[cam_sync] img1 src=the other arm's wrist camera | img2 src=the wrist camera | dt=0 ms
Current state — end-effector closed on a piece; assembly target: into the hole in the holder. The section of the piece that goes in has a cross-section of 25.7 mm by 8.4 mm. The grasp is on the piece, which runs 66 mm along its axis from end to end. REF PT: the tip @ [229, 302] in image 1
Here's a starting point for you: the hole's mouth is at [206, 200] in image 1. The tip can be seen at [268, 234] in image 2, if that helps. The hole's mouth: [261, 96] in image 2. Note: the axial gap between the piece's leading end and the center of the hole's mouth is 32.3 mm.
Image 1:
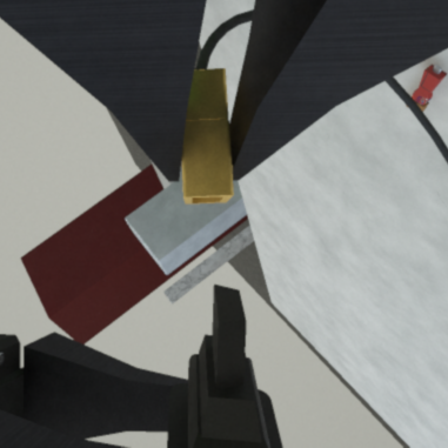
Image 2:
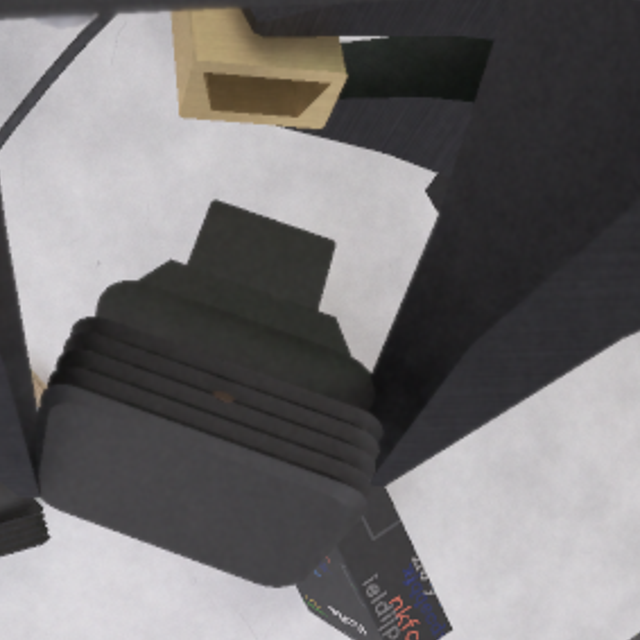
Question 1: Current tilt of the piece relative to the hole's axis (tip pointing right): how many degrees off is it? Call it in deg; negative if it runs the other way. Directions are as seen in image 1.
5

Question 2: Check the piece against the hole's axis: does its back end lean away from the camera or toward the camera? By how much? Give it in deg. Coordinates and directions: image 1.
away, 20°
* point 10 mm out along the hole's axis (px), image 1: [208, 231]
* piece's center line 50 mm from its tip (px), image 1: [224, 438]
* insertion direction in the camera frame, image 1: [-0.03, -0.99, 0.15]
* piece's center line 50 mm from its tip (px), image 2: [203, 429]
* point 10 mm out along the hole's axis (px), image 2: [266, 131]
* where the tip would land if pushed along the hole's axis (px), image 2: [252, 115]
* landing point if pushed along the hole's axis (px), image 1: [223, 199]
